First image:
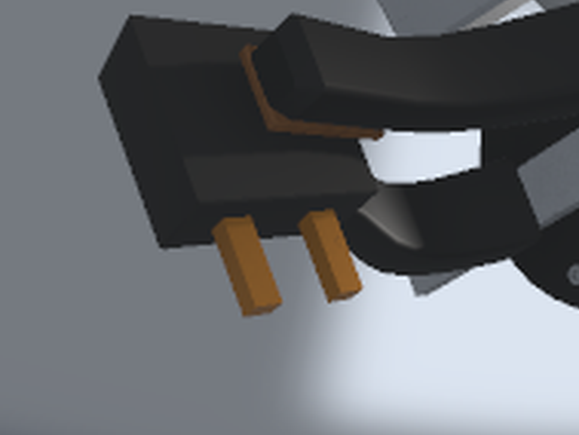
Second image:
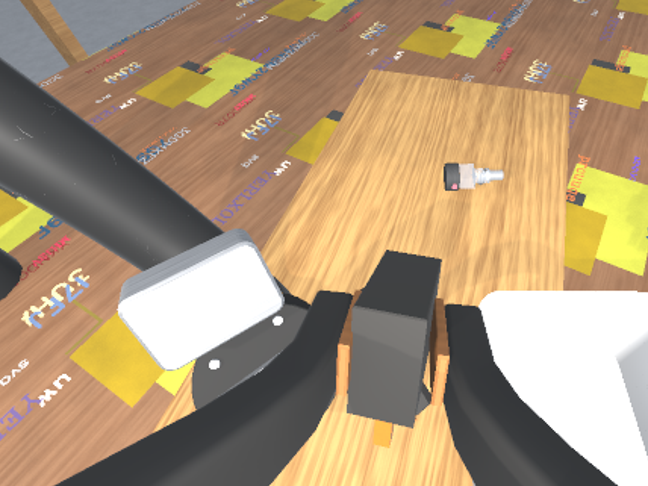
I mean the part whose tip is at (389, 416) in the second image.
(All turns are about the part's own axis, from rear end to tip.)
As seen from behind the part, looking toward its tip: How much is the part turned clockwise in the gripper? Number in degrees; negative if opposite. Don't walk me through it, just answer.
8
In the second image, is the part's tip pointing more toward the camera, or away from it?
Away
